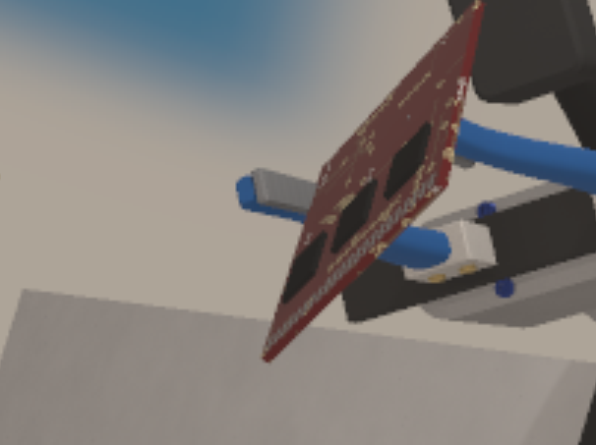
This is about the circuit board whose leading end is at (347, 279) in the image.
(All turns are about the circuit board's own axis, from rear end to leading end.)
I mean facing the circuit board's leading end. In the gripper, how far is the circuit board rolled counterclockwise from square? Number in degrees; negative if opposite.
+26
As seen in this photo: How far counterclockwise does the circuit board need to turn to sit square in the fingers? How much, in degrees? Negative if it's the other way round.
-26
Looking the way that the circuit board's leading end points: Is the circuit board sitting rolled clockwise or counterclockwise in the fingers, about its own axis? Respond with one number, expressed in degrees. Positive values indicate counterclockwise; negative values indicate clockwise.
-26
